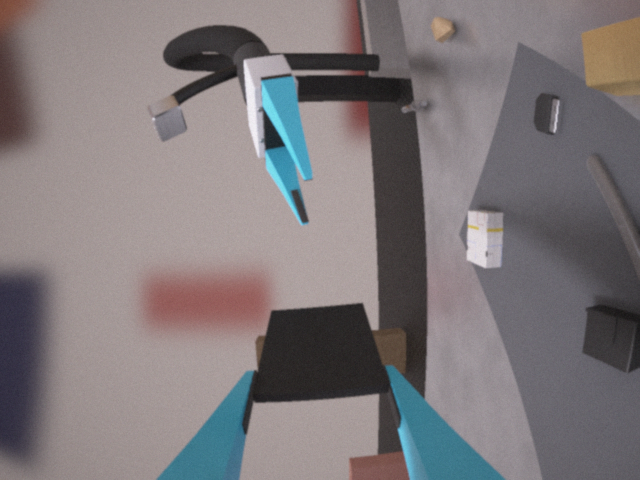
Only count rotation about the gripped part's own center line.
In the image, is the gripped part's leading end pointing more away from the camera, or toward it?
Away
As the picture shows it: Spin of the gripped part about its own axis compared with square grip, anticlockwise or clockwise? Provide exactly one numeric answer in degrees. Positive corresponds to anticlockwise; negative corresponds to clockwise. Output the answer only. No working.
3
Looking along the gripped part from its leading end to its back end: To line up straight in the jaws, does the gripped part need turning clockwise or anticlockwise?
Anticlockwise
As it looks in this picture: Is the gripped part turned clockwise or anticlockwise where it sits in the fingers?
Anticlockwise
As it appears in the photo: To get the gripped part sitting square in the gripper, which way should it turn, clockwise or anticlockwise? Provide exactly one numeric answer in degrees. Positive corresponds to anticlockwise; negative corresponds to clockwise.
-3
